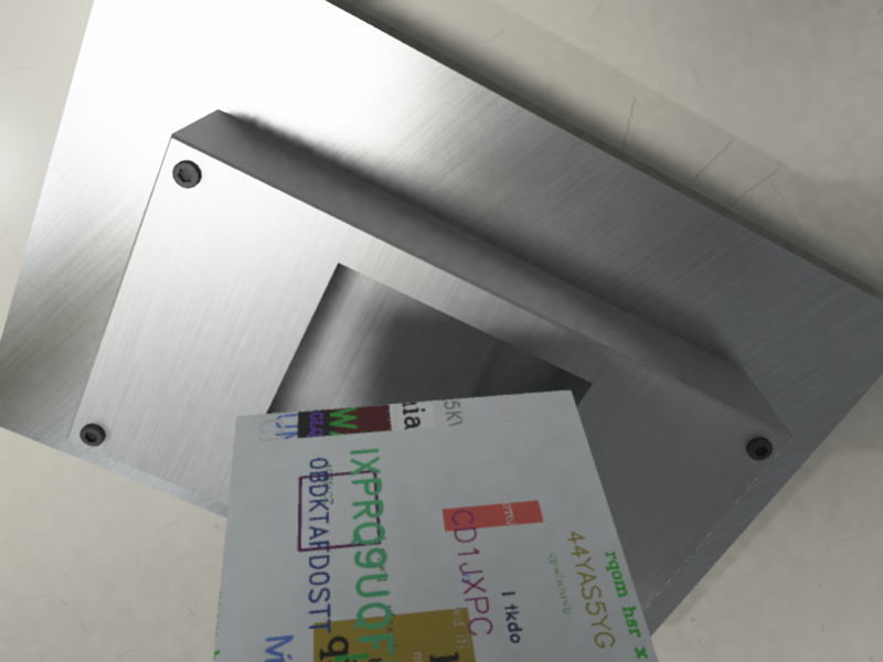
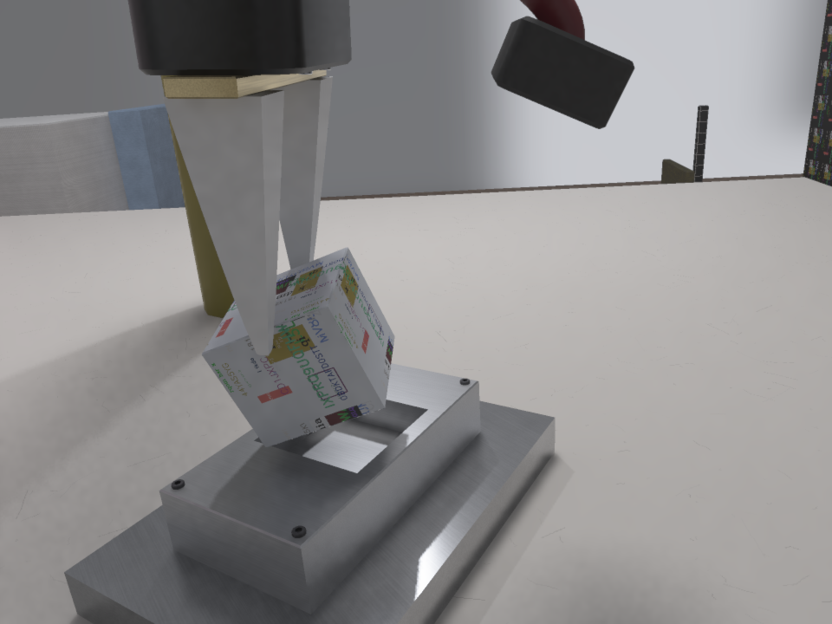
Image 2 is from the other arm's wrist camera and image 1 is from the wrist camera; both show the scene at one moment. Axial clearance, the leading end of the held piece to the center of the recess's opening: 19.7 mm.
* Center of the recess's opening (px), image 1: (406, 432)
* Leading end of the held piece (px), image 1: (408, 494)
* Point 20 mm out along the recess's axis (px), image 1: (400, 487)
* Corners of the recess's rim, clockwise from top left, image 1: (338, 262), (593, 383), (463, 571), (235, 477)
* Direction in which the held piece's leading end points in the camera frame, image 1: [-0.11, -0.70, 0.70]
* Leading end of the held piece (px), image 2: (334, 389)
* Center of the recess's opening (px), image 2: (343, 424)
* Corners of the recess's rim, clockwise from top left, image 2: (253, 440), (332, 386), (428, 409), (357, 473)
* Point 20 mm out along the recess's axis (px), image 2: (339, 387)
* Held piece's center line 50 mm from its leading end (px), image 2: (282, 301)
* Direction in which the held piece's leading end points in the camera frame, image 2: [0.40, 0.81, 0.43]
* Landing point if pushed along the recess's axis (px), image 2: (339, 426)
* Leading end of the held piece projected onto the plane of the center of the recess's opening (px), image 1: (413, 439)
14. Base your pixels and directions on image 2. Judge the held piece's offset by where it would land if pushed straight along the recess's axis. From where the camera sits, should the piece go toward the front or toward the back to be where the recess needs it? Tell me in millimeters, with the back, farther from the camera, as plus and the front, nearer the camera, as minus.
+1.1 mm
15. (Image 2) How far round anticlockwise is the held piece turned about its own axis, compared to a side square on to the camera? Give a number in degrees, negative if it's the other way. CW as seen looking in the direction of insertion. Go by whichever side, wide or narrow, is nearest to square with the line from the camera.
-25
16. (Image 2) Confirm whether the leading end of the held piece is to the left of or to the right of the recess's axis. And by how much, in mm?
Left, 2.1 mm
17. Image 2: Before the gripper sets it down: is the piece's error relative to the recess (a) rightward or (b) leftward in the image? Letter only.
b
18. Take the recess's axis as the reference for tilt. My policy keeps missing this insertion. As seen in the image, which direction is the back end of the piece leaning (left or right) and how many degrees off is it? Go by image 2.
Left, 21 degrees
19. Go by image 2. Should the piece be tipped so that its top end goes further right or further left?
right
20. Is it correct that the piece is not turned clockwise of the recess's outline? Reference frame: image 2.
Yes
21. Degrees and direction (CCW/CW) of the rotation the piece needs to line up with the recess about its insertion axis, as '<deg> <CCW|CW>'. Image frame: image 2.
27 CW
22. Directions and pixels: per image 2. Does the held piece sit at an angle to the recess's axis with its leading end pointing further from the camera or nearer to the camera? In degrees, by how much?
Further, 3°
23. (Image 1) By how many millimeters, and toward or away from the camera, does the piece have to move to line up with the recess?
1.6 mm toward the camera.
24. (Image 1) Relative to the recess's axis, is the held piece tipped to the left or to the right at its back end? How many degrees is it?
Right, 10°
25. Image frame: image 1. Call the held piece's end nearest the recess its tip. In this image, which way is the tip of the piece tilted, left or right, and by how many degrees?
Left, 10 degrees
